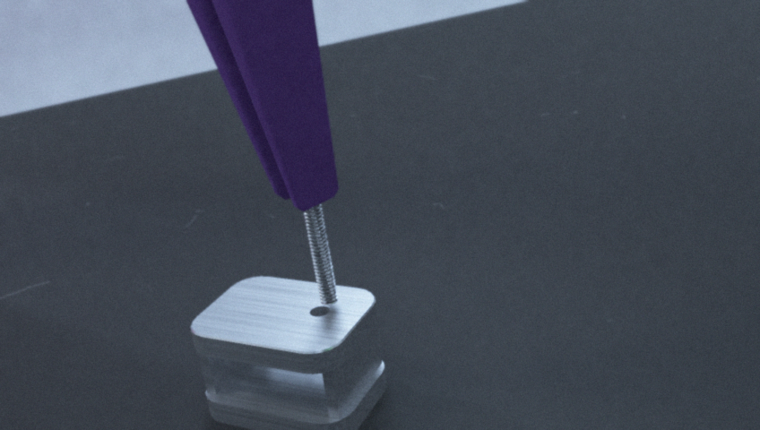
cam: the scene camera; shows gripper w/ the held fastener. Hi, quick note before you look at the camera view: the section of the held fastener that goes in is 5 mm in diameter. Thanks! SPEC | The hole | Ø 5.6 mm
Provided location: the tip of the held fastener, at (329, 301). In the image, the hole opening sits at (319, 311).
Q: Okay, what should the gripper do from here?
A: Move the held fastener 3.0 mm left and 1.6 mm towards the camera. Then slide it straight in.
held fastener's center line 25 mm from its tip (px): (314, 219)
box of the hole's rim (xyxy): [309, 306, 330, 316]
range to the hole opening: 24.4 cm
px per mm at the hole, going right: 3.7
